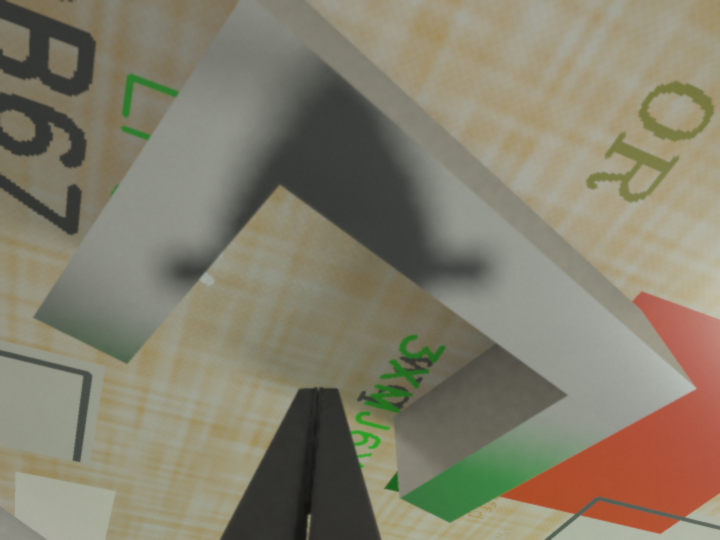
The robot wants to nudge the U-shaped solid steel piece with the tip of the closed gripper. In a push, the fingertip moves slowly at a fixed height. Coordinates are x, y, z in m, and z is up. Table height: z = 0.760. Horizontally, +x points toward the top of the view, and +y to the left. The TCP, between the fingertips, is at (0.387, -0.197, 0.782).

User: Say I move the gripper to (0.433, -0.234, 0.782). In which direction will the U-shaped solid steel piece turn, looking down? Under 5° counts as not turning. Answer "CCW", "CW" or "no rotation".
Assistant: no rotation

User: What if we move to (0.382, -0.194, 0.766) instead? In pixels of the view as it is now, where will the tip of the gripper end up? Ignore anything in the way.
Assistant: (310, 359)
